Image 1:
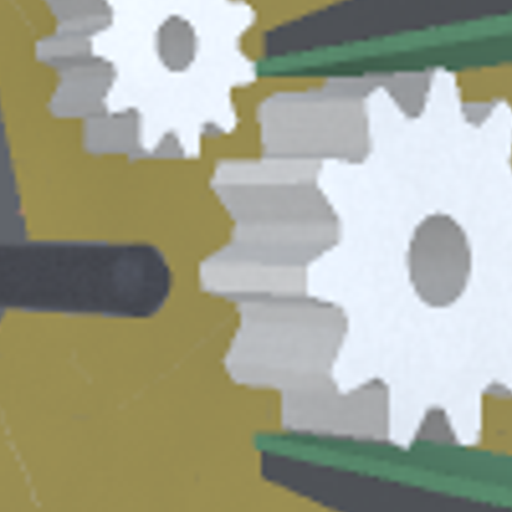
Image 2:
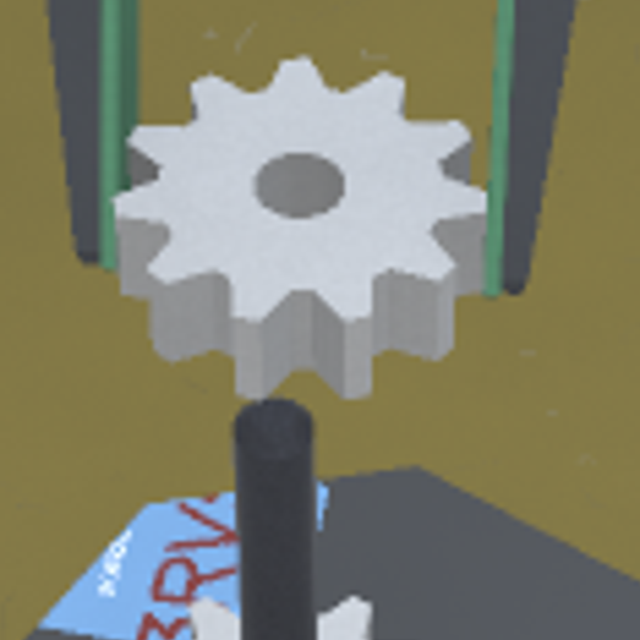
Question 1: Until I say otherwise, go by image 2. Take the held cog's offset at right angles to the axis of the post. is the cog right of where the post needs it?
yes
